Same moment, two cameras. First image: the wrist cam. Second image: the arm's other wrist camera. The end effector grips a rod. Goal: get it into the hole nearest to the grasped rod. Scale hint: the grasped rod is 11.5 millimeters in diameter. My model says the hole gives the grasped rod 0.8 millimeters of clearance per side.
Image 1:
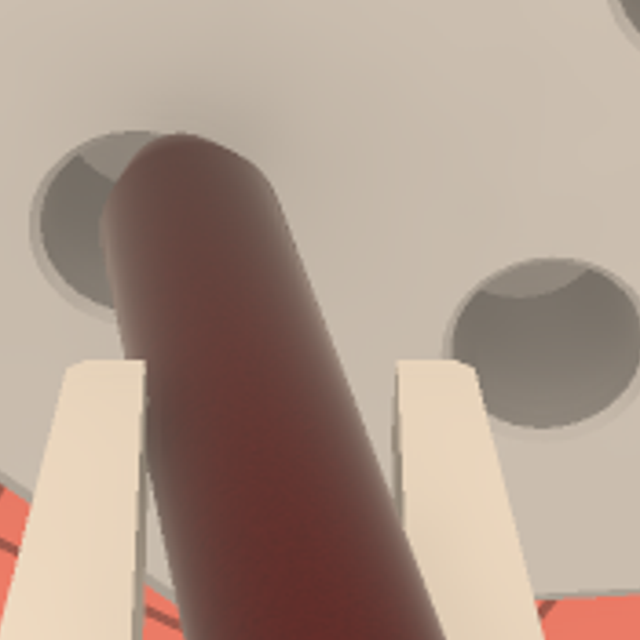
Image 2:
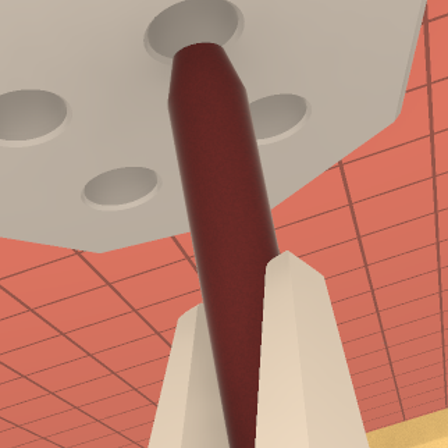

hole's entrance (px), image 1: (138, 231)
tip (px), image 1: (179, 188)
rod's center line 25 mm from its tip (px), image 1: (228, 354)
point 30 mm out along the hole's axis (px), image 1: (114, 471)
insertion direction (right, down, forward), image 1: [0.00, -0.52, 0.86]
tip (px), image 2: (198, 56)
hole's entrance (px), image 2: (194, 33)
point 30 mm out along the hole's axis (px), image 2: (248, 219)
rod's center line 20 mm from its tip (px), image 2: (223, 185)
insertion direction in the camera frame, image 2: [-0.25, -0.90, 0.36]
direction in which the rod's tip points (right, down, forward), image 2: [-0.18, -0.95, 0.24]
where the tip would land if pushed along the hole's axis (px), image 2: (197, 52)
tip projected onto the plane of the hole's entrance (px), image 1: (179, 183)

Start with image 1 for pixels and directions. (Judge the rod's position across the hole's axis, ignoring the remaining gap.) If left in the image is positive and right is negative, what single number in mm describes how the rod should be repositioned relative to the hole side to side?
+2 mm

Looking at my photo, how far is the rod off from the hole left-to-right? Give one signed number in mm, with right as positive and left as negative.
+2 mm

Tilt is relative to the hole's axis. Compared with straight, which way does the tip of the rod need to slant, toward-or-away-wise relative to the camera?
Toward the camera

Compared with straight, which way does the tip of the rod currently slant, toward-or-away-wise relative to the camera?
Away from the camera

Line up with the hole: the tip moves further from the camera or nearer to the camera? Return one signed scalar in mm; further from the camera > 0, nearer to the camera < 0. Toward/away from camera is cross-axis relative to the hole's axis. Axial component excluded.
4

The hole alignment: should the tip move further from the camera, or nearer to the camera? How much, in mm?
4 mm further

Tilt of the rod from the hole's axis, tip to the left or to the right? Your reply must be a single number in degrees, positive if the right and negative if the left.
-7.7
